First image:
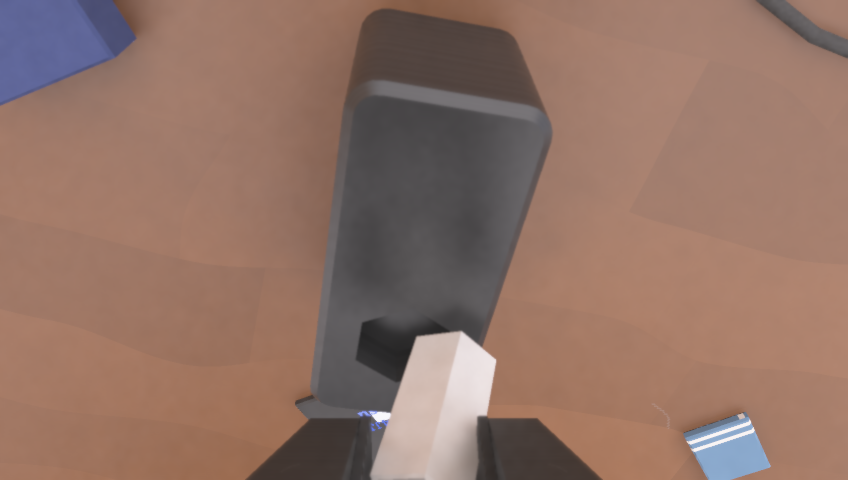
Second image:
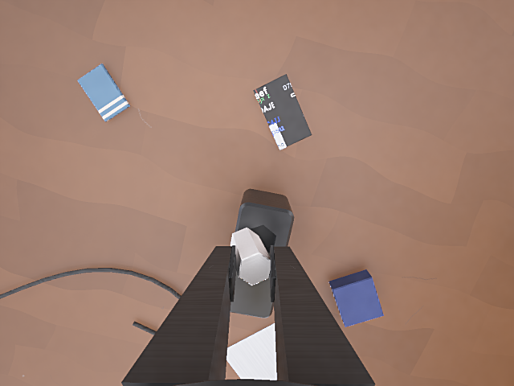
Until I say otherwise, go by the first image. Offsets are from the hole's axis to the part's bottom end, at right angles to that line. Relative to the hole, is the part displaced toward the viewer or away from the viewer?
Away from the viewer
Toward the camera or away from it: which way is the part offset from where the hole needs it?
Away
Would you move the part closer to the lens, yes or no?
Yes
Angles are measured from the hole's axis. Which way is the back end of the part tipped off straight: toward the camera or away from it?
The back end is tipped toward the camera.
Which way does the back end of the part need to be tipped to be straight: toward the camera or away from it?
The back end needs to be tipped away from the camera.
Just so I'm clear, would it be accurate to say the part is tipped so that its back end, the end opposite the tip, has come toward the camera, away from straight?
Yes
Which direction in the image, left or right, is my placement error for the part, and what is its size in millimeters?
Right, 8.4 mm
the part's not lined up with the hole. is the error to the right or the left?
to the right
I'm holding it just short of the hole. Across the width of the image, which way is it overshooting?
To the right.
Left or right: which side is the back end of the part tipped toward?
Left
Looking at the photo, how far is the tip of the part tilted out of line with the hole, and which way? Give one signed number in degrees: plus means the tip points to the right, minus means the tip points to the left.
13.2°
